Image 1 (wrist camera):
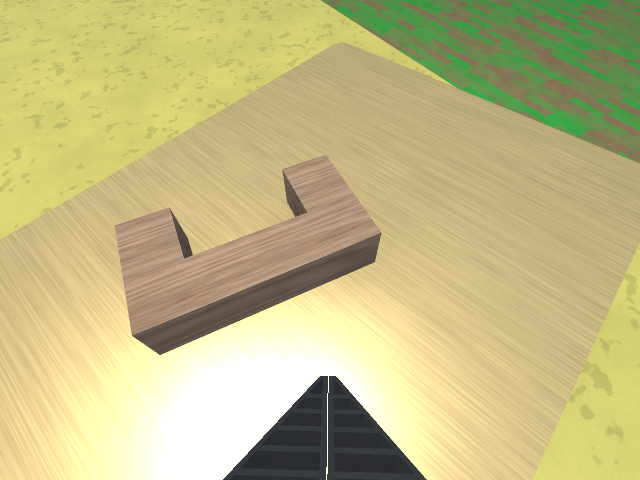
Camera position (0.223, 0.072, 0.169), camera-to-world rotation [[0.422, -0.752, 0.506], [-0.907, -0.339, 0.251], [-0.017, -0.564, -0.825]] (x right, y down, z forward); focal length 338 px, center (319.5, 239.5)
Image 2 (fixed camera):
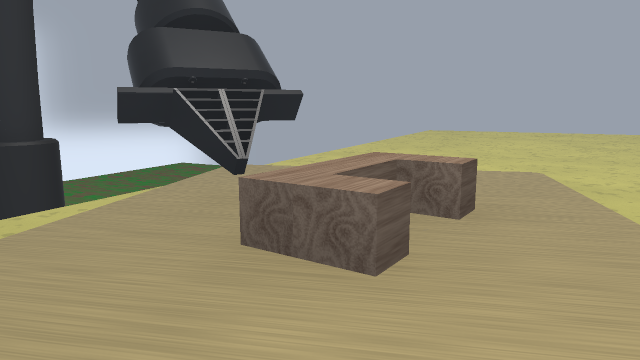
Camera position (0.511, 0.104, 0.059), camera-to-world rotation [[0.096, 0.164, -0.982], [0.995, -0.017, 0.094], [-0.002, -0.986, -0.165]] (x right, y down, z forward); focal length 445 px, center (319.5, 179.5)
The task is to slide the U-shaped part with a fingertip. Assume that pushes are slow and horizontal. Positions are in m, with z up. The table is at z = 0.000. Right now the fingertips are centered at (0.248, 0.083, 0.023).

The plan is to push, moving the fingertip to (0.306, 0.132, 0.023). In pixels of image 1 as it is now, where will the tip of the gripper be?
(286, 238)

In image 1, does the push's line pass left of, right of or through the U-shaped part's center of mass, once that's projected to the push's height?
Right of it

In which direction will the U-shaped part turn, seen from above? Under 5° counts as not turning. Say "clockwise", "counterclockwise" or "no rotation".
counterclockwise

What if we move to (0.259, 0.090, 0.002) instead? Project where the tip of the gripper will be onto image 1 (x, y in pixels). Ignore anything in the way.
(323, 368)

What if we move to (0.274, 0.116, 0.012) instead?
(288, 311)
